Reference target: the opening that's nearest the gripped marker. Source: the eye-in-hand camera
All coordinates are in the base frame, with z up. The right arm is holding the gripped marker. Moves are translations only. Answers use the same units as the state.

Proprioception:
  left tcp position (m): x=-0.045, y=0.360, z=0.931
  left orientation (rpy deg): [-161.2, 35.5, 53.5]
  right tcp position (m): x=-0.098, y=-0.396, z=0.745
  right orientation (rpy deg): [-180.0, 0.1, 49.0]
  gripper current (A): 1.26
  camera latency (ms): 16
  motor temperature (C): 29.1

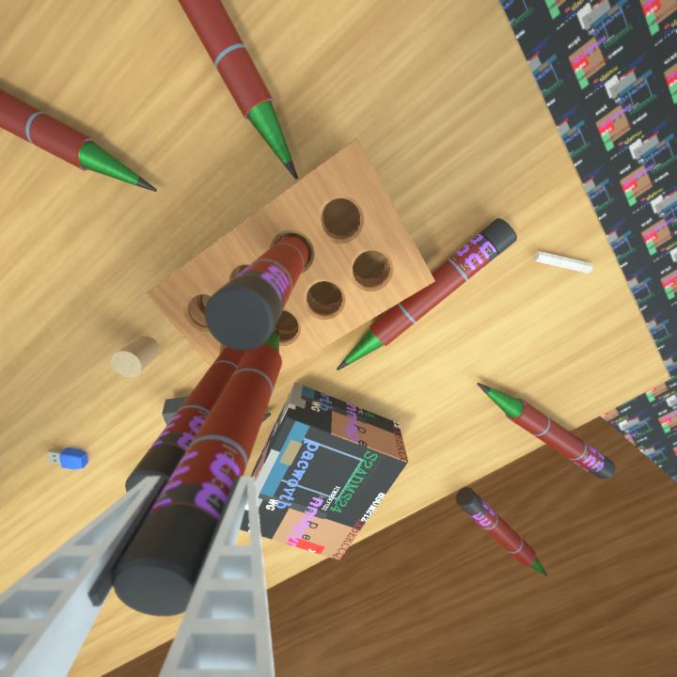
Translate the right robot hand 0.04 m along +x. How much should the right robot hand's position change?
x=0.040, y=0.000, z=0.000

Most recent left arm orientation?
[-161.2, 35.5, 53.5]
